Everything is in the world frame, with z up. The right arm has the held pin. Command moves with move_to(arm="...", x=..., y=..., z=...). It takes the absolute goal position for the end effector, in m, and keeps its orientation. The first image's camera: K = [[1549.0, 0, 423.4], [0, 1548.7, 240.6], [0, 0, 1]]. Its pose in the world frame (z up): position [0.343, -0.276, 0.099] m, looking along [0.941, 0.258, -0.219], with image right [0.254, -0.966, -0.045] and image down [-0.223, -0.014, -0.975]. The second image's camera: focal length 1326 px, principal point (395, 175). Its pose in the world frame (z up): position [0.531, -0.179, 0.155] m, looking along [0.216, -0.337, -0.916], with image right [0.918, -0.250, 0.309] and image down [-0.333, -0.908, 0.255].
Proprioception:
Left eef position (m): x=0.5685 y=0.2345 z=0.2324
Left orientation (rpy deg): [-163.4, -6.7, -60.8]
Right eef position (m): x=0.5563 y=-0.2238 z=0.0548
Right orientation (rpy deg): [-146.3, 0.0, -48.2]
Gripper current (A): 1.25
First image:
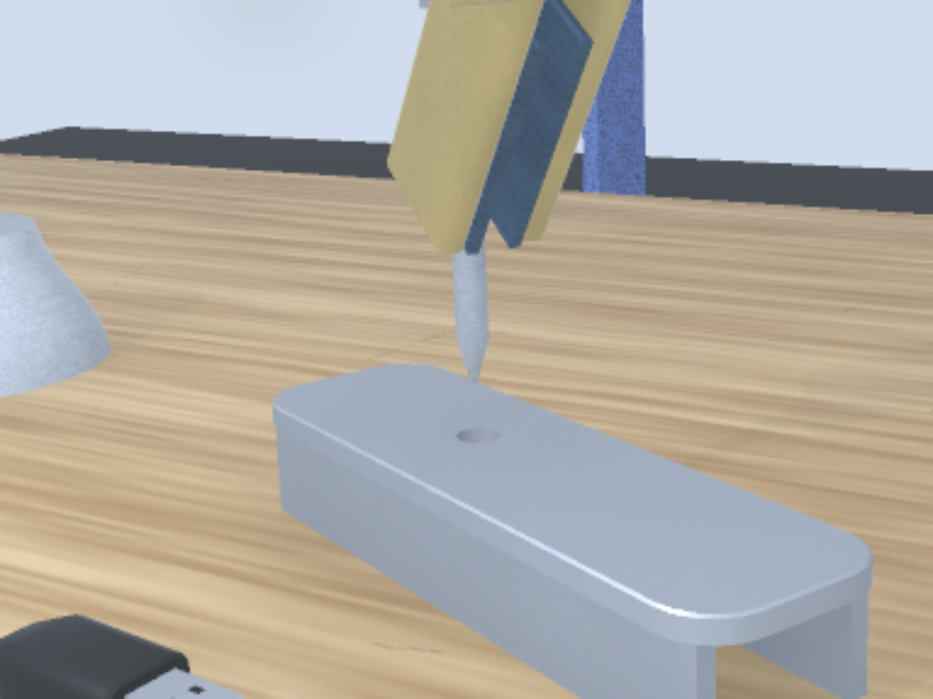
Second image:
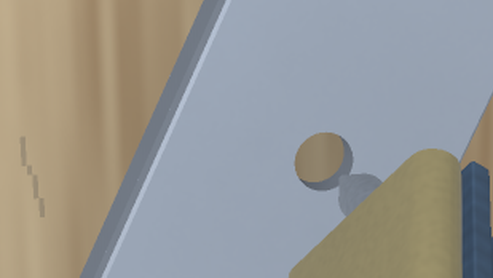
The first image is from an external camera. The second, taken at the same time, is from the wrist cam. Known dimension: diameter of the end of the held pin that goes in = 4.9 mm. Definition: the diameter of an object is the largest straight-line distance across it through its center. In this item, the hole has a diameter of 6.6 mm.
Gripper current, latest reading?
1.25 A
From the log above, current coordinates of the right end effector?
x=0.5563 y=-0.2238 z=0.0548
